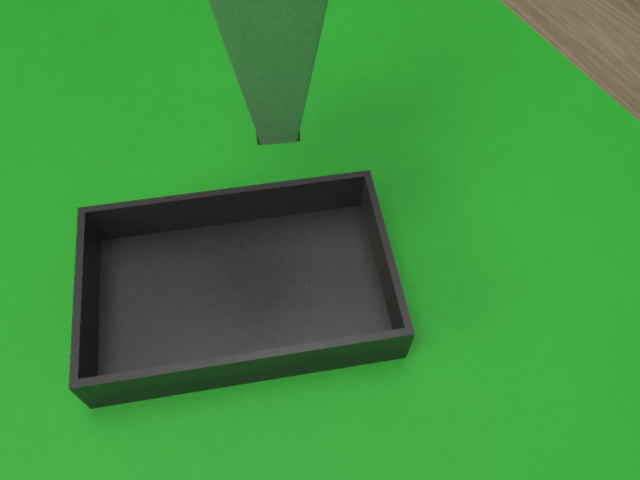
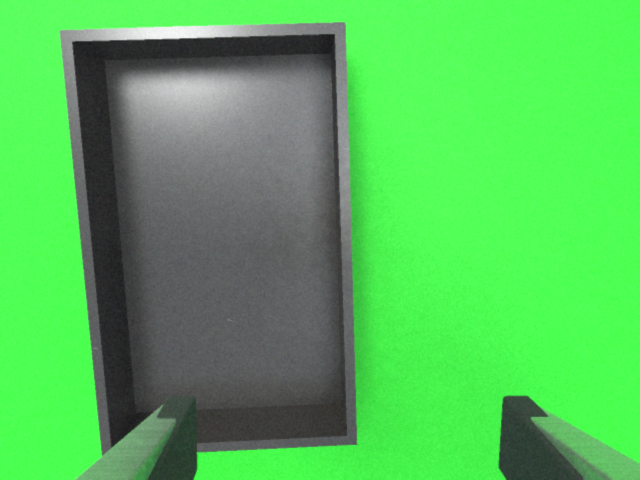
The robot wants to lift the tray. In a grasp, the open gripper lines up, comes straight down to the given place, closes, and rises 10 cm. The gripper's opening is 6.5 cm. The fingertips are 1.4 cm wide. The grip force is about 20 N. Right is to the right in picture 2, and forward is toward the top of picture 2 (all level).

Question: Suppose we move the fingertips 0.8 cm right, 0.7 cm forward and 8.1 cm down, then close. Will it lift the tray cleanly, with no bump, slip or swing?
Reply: No.

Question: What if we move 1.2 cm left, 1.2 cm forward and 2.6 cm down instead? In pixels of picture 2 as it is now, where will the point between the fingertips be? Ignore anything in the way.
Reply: (295, 339)

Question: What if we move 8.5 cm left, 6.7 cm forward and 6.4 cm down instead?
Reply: (68, 137)

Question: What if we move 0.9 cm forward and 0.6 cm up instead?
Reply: (353, 406)

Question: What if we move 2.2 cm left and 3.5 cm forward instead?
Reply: (244, 274)

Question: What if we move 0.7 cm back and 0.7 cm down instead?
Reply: (347, 445)

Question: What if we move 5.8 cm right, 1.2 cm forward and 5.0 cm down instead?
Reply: (518, 313)

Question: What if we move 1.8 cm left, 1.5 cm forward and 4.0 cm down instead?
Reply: (277, 312)
